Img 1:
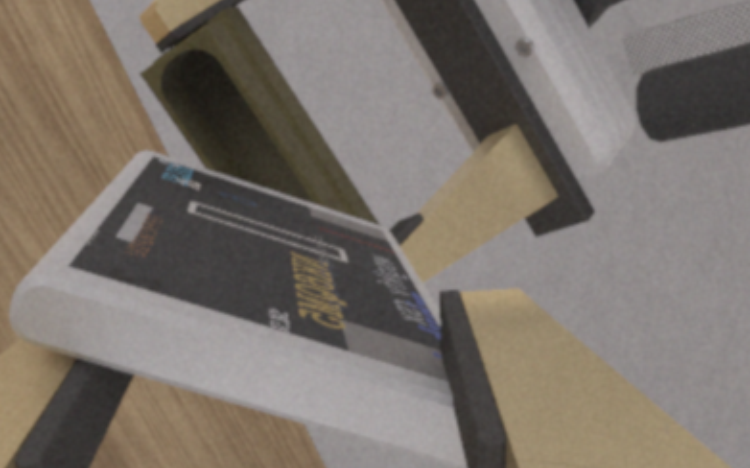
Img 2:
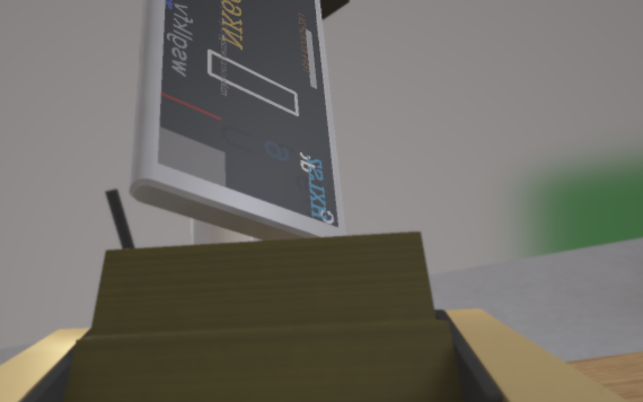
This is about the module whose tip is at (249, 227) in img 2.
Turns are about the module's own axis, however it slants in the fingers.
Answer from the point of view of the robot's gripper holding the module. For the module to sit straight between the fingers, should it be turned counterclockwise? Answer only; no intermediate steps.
Yes
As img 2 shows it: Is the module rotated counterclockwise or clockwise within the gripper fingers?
Counterclockwise
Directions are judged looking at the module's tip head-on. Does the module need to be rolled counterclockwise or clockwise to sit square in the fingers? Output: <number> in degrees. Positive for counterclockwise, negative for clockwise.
-22.9
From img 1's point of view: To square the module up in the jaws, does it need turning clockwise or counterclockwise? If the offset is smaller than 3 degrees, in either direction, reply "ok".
Counterclockwise
